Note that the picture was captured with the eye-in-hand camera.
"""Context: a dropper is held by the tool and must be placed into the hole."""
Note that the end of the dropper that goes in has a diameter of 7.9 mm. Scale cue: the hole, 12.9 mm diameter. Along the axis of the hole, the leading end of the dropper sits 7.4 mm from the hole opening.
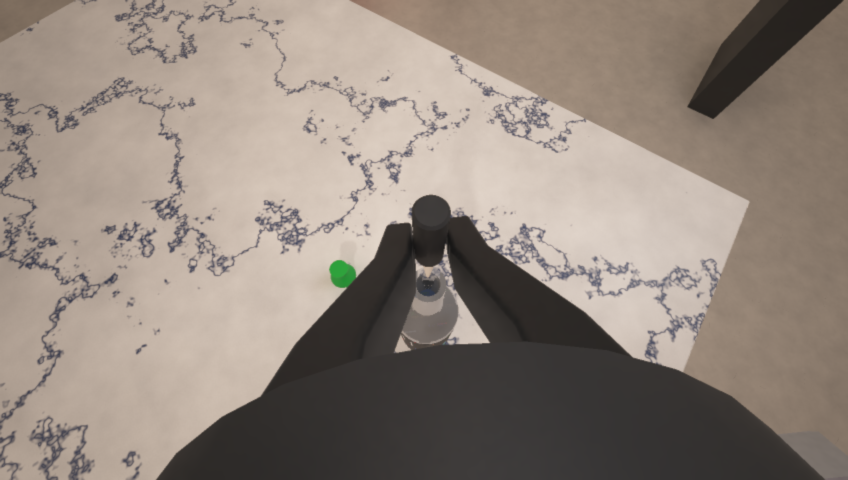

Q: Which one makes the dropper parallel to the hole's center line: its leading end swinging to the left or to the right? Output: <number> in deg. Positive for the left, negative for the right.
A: 0
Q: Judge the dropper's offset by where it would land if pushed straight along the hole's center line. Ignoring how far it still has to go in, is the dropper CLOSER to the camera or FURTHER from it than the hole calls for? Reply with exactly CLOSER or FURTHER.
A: FURTHER
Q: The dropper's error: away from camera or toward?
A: Away from the camera.
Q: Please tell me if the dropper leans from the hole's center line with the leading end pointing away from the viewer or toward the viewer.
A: away
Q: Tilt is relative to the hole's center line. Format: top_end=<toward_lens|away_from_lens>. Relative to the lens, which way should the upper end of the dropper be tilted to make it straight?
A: top_end=away_from_lens
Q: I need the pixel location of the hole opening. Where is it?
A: x=428, y=284
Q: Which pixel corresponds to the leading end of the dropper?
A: x=427, y=275
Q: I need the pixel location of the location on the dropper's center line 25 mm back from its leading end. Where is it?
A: x=428, y=261
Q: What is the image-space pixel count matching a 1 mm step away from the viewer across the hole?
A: 1.9
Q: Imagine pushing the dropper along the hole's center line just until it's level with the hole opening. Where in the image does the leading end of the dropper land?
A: x=427, y=280
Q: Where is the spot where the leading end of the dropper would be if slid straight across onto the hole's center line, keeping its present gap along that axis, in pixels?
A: x=428, y=280
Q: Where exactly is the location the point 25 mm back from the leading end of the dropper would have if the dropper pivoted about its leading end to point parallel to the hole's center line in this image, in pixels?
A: x=428, y=259
